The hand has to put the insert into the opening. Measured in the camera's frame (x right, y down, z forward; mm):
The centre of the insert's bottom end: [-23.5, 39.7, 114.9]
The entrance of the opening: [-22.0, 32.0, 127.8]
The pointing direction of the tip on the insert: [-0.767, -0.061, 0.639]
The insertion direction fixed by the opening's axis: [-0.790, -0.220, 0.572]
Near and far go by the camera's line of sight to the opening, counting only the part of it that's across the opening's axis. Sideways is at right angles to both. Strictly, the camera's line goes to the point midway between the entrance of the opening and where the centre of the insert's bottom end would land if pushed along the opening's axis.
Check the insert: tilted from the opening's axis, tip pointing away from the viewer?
Yes

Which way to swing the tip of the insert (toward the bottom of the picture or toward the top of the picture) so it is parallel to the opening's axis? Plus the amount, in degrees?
6 degrees up

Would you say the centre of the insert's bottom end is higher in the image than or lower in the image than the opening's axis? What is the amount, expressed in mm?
11 mm lower

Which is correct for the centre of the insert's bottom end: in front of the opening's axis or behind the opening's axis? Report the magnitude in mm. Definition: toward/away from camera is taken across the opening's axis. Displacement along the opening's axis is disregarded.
6 mm in front
